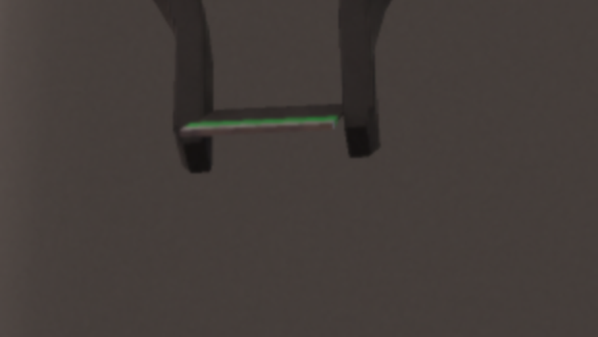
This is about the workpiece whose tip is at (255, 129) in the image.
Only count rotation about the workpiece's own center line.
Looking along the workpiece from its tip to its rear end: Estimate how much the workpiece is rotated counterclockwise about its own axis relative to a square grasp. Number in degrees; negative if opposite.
-3
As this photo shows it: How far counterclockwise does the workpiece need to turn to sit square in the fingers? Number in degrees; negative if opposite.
3
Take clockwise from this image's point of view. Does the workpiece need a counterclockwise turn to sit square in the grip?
yes
